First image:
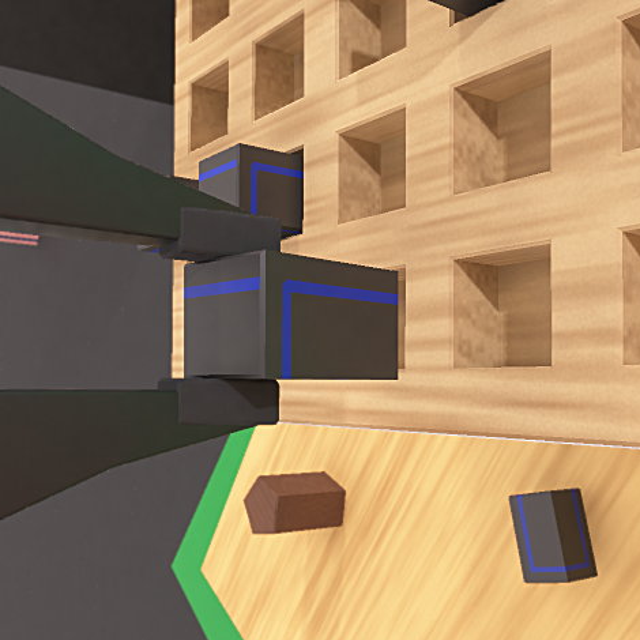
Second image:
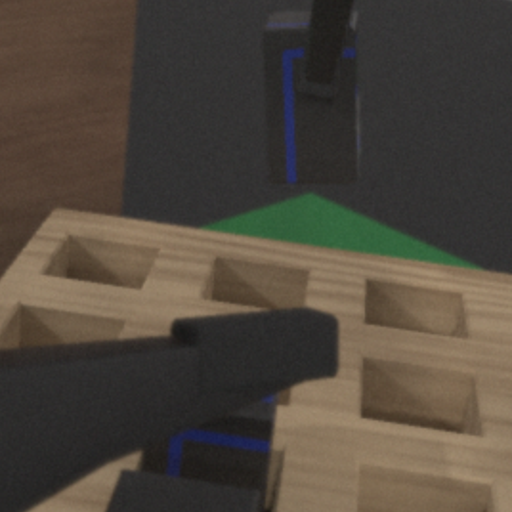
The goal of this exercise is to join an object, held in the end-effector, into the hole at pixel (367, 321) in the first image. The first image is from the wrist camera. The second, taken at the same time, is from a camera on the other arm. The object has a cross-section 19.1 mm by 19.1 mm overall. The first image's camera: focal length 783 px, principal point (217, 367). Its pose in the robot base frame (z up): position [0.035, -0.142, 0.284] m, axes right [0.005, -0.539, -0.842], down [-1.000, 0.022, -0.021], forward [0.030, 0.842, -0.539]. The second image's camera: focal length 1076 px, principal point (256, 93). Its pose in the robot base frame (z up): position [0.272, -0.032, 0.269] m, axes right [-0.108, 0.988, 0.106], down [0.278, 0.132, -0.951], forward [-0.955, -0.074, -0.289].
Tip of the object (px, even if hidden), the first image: (357, 328)
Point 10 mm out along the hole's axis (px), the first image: (334, 319)
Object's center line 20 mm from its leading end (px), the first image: (281, 322)
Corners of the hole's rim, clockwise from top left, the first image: (335, 278), (403, 267), (403, 369), (335, 370)
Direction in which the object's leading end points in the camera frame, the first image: [0.75, 0.02, 0.66]
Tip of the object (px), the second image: (315, 168)
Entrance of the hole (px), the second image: (415, 305)
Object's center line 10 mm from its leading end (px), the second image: (314, 126)
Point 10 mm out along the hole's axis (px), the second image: (422, 265)
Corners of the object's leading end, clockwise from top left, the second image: (279, 155), (357, 155), (355, 183), (271, 183)
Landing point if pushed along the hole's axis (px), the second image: (301, 279)
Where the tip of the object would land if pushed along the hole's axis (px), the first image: (457, 334)

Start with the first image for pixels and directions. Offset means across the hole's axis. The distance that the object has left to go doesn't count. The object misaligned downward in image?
Yes

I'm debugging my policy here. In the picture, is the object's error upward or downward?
Downward

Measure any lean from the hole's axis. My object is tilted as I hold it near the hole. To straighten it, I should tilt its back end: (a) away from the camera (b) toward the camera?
a

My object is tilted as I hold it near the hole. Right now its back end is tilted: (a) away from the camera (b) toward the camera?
b

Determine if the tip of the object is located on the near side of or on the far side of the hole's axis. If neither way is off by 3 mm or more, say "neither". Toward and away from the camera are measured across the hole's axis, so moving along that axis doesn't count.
Near side

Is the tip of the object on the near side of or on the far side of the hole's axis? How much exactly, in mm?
26.5 mm to the near side

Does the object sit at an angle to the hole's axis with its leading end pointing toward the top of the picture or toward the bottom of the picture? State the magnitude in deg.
0.6° down

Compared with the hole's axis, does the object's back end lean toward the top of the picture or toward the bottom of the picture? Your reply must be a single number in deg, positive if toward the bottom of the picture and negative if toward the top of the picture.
-0.6
